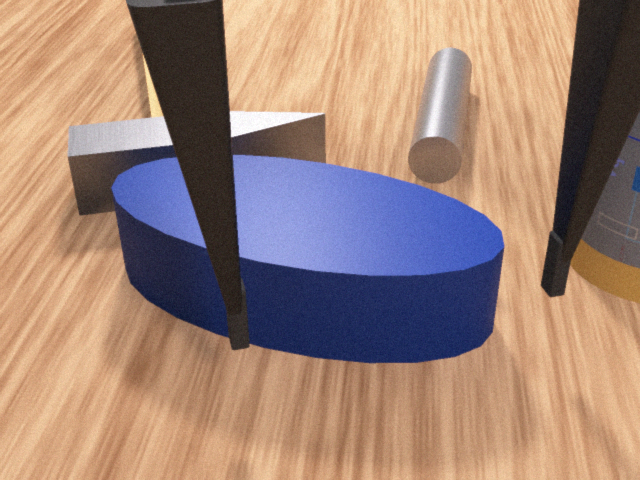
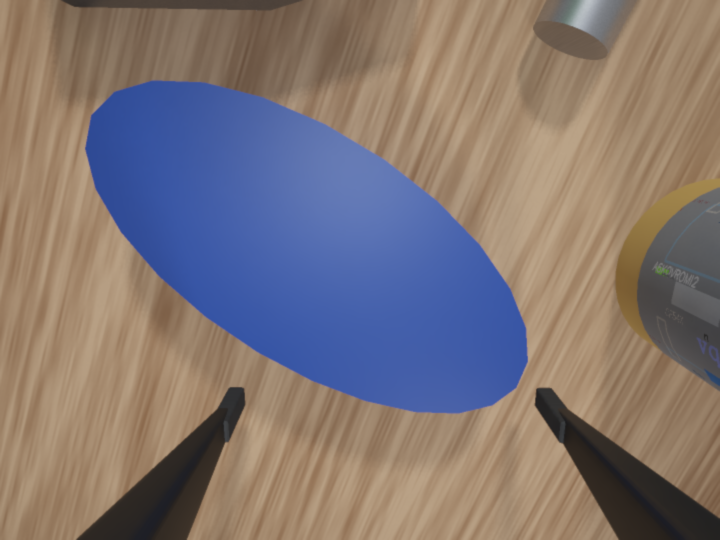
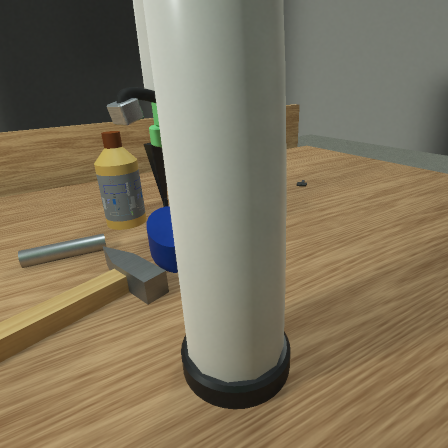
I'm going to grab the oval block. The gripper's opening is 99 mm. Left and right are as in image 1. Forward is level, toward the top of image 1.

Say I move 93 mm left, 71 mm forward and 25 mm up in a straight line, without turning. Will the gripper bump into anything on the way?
Yes.
